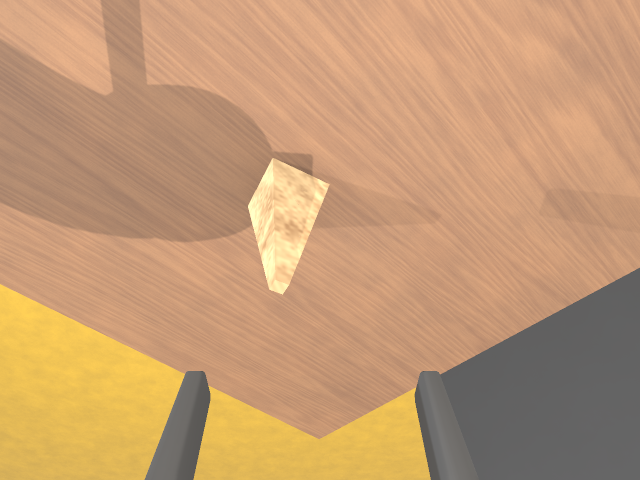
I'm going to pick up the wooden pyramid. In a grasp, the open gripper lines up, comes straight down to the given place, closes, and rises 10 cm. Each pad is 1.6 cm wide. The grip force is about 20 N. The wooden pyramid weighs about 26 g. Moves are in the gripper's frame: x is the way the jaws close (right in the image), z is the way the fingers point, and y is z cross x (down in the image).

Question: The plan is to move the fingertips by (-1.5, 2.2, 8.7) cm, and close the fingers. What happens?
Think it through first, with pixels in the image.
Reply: Open fingertips: (219, 256) and (347, 256)
Their height above the table: 5.7 cm
Way in: clear.
The fingers overlap it by 2.2 cm from their tips.
Width at the pads: 1.9 cm
Once gripped, the pads press on it about 15° from head-on.
Weight: about 26 g
Center of mass: (285, 217), 0.0 cm horizontally from the middle of where it's gripped
The pads can hold that.
Answer: It's held firmly, and lifts cleanly.

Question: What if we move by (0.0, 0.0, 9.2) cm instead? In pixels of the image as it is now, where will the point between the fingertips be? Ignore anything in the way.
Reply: (313, 213)

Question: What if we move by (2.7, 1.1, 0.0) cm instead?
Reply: (397, 404)

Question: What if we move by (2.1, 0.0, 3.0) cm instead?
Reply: (373, 309)

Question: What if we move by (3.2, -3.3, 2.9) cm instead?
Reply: (417, 239)
